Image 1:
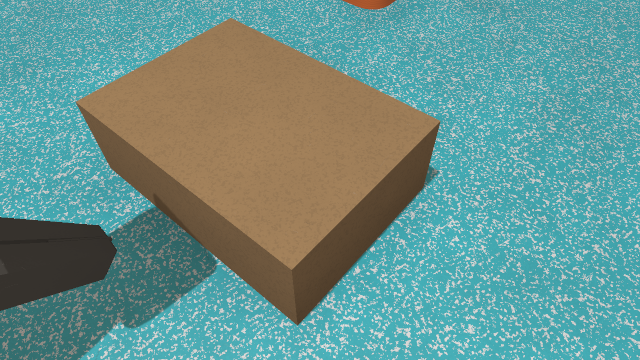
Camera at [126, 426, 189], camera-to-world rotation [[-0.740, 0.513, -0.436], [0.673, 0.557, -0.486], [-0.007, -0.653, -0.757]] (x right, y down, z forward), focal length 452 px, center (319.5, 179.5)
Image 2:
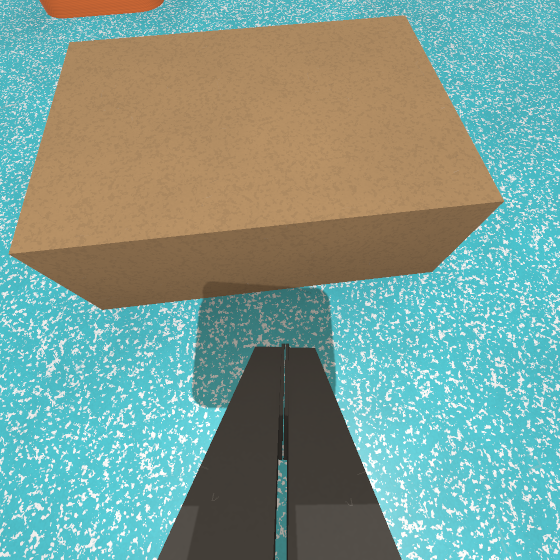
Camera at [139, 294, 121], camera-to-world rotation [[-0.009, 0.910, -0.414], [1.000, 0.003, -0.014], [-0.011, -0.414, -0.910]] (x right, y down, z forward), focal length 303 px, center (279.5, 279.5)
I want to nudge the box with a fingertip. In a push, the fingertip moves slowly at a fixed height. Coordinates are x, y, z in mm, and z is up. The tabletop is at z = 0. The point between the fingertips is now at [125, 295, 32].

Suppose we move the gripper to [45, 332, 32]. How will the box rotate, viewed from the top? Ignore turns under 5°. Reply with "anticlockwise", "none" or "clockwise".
anticlockwise
